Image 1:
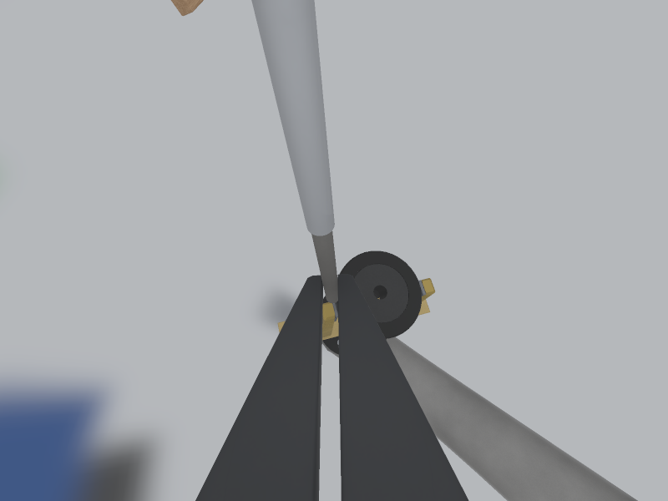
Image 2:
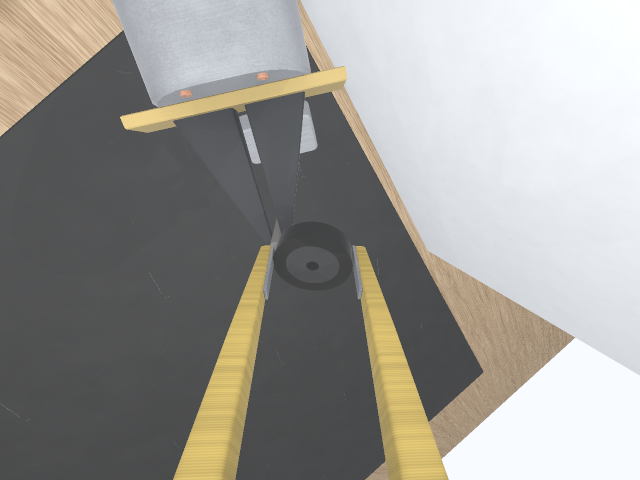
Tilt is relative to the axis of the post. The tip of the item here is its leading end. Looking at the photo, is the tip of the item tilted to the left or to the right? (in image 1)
To the right.
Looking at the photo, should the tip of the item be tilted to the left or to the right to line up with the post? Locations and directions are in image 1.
To the left.
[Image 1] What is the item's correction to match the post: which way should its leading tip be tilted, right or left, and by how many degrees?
Left, 12 degrees
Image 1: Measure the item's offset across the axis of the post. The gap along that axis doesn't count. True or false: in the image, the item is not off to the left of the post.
True
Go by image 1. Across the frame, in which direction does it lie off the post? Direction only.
right
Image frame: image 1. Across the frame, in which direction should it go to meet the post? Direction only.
left
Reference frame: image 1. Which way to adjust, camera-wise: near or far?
Near.
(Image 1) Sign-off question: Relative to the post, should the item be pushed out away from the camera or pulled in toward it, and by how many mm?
In toward the camera, 6 mm
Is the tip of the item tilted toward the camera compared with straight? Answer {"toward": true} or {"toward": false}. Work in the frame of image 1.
{"toward": true}
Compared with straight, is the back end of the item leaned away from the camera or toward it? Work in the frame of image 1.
Away from the camera
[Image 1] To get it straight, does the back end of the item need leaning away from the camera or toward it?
Toward the camera
